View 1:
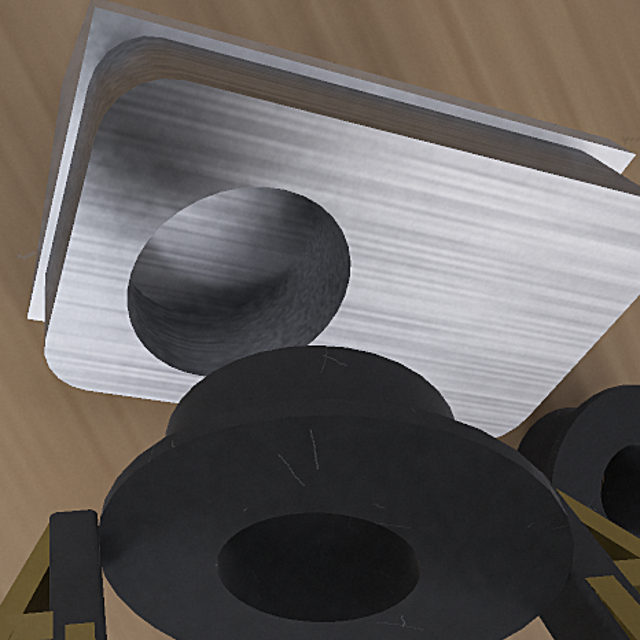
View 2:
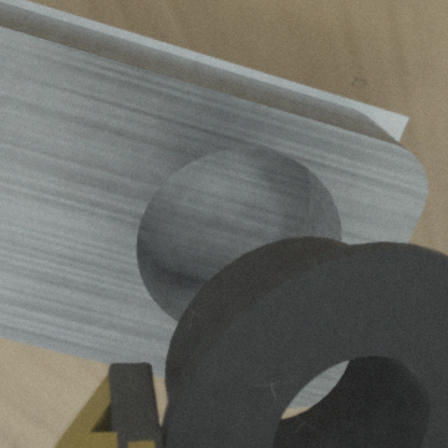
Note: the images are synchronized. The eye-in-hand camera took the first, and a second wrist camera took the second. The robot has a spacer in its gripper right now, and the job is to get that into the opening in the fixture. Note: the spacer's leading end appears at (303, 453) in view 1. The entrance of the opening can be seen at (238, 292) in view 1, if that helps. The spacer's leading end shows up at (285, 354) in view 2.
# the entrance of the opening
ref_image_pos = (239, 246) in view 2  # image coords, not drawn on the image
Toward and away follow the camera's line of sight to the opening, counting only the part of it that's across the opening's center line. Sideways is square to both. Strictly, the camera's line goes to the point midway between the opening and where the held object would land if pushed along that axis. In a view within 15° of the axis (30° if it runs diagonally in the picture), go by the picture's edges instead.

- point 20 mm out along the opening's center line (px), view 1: (268, 368)
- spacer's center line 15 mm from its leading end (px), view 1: (313, 553)
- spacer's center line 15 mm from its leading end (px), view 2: (342, 421)
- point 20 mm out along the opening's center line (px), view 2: (263, 302)
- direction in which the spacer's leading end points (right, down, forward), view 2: [-0.27, -0.27, 0.92]
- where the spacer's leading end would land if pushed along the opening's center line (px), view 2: (236, 240)
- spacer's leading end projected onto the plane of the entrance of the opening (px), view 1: (241, 297)

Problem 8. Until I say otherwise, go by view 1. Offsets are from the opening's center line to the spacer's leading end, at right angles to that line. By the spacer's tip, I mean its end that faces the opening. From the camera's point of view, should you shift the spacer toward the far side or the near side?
The near side

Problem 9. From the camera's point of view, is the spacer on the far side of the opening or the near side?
The far side

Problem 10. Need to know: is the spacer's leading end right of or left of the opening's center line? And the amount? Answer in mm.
right, 0.1 mm
